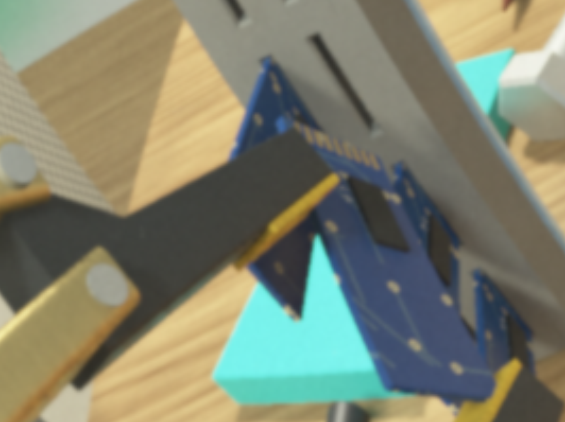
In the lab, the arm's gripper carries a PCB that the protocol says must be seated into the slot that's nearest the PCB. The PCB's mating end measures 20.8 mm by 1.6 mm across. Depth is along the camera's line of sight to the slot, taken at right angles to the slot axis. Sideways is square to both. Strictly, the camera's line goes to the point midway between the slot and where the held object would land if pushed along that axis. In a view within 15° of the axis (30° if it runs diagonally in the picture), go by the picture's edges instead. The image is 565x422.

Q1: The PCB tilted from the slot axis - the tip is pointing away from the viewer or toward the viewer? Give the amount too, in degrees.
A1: toward, 5°

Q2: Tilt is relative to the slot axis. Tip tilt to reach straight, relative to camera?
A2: 5° away from the camera.

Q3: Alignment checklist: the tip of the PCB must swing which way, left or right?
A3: right

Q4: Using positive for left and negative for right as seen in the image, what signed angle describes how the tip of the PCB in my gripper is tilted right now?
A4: 25°

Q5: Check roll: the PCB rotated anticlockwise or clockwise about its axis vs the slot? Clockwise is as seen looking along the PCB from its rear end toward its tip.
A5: anticlockwise

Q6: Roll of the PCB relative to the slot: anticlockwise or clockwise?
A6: anticlockwise

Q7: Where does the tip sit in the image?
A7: [328, 139]

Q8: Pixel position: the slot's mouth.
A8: [345, 87]

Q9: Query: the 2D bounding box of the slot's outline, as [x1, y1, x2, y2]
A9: [309, 35, 380, 135]

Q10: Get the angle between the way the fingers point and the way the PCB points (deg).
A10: 49°

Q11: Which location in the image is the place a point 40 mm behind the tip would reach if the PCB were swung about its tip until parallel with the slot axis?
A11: [295, 315]

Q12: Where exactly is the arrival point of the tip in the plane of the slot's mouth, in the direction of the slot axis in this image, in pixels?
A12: [340, 88]
